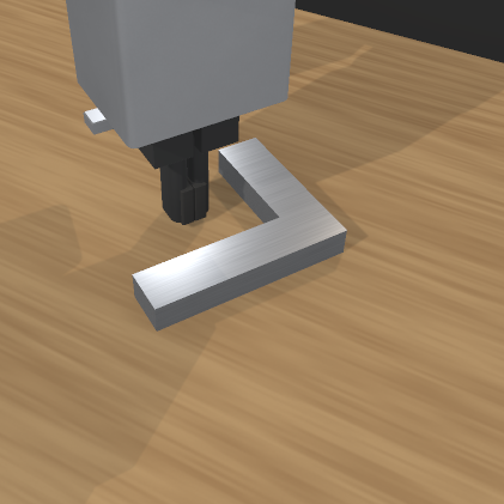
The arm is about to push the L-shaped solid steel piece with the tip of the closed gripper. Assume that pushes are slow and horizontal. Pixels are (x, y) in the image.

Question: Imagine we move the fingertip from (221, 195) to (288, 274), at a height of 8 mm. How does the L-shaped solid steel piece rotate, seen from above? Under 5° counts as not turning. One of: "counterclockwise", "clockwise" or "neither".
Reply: neither
